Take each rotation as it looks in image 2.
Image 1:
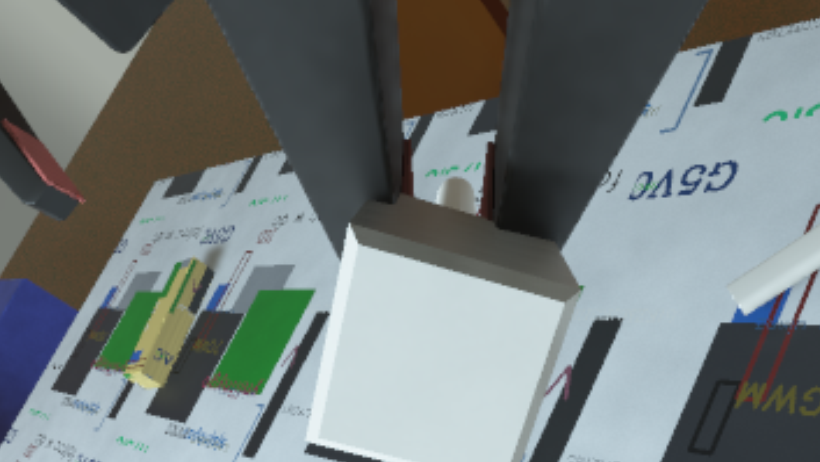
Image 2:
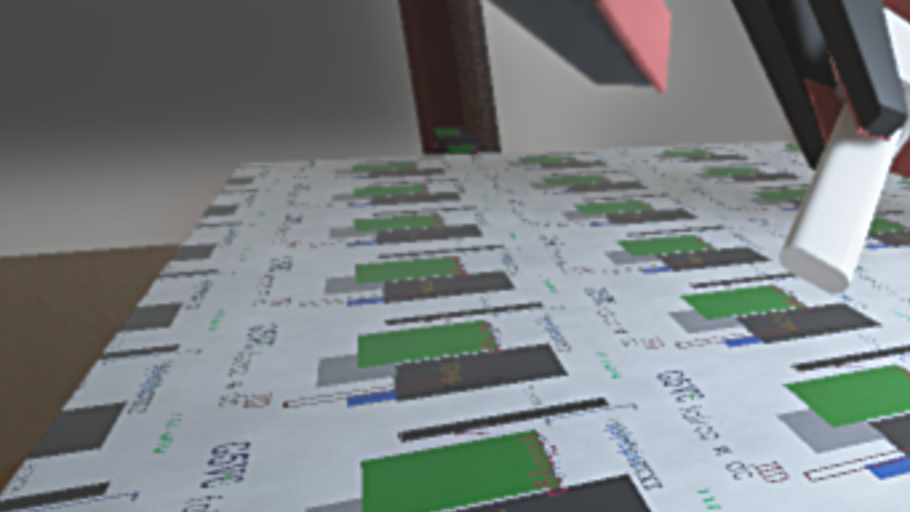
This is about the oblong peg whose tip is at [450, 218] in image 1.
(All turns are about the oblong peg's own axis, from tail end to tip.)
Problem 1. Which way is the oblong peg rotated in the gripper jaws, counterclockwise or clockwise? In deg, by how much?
counterclockwise, 13 deg
